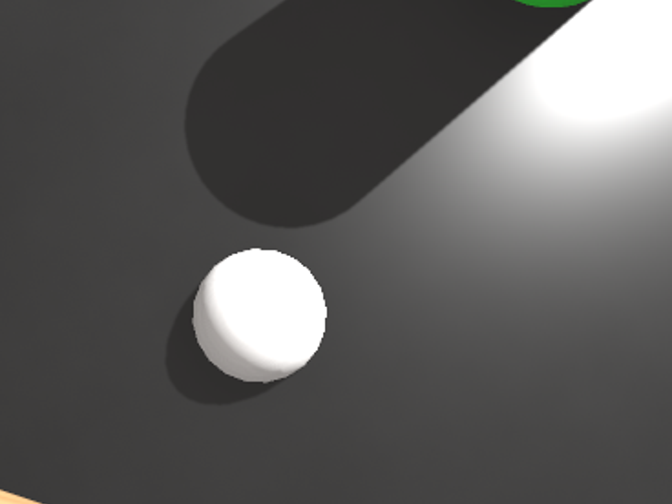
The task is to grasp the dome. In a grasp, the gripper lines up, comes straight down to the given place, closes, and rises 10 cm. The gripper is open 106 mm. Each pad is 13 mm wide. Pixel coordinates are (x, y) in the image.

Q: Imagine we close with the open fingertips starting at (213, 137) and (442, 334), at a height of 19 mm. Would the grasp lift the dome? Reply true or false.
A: false
